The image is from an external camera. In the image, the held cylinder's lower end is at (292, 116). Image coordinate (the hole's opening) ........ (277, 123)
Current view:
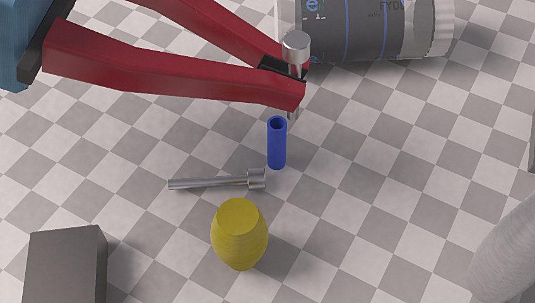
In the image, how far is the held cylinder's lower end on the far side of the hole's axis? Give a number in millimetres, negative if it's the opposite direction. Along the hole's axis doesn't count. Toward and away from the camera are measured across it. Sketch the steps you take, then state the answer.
Tip at (292, 116), hole at (277, 123)
Gap along the axis ≈ 7.9 mm
Pushed straight in, it lands at (292, 125)
Its miss has a component of 1.8 px to the near side
Scale that way ≈ 1.49 px/mm
Offset = 1.8 / 1.49 = 1.2 mm
So: -1.2
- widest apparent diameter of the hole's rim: 15 px
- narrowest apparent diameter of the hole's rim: 12 px
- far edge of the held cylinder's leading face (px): (292, 111)
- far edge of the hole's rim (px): (277, 117)
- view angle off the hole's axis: 38°
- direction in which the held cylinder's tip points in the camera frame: [0.00, 0.58, 0.82]
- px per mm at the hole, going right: 1.9
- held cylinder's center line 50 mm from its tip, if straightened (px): (296, 45)
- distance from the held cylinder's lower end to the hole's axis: 8.2 mm
